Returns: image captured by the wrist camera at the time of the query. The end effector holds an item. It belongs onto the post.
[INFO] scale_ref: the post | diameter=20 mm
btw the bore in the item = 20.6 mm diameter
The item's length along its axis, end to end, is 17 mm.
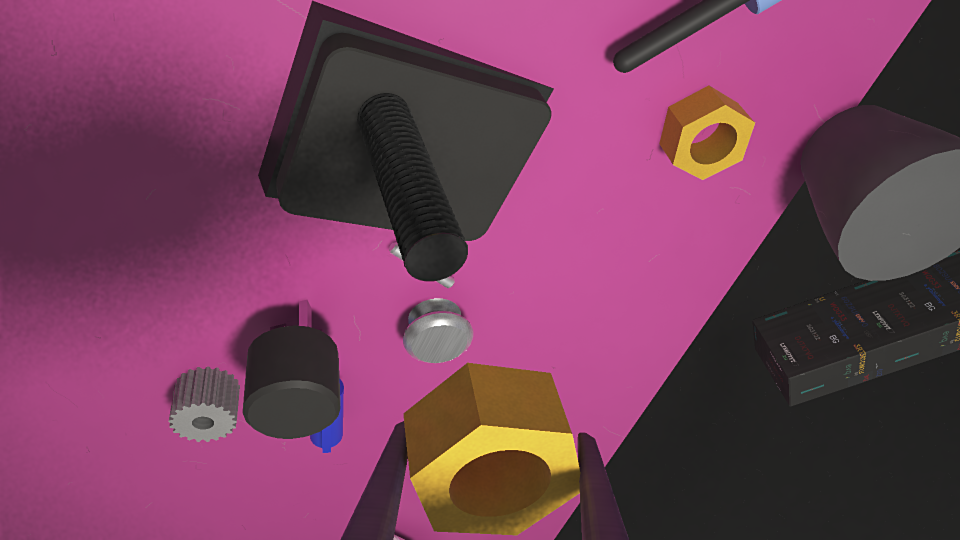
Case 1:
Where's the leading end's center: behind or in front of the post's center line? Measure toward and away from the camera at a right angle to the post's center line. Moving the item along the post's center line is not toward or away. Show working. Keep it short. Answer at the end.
Leading end at (485, 420), post at (437, 259)
Gap along the axis ≈ 65.5 mm
Pushed straight on, it lands at (415, 225)
Its miss has a component of 39.9 px toward the viewer
Scale that way ≈ 2.48 px/mm
Offset = 39.9 / 2.48 = 16.1 mm
=> In front

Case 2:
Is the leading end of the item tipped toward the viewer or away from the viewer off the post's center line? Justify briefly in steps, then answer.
Leading end at (485, 420)
10 mm back along its center line: (494, 456)
If it were straight, that would be at (500, 460)
The difference has a component of 4.4 px toward the viewer
At about 2.27 px/mm, that's 4.4 / 2.27 = 1.9 mm
Its rear end leans asin(1.9 / 10) = 11° that way, so its leading end points away from the viewer
=> Away

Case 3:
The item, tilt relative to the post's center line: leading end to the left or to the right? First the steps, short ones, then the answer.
Leading end at (485, 420)
10 mm back along its center line: (494, 456)
If it were straight, that would be at (500, 460)
The difference has a component of 4.4 px to the left
At about 4.84 px/mm, that's 4.4 / 4.84 = 0.9 mm
Its rear end leans asin(0.9 / 10) = 5° that way, so its leading end points to the right
=> Right

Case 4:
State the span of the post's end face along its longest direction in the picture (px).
61

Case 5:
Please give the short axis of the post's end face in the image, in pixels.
42

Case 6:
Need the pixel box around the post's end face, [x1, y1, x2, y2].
[407, 236, 466, 281]

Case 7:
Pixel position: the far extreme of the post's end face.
(444, 278)

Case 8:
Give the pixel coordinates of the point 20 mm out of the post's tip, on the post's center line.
(455, 308)

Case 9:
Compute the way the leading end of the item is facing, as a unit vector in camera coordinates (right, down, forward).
[-0.16, -0.58, 0.80]

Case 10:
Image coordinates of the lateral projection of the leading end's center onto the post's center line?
(508, 449)
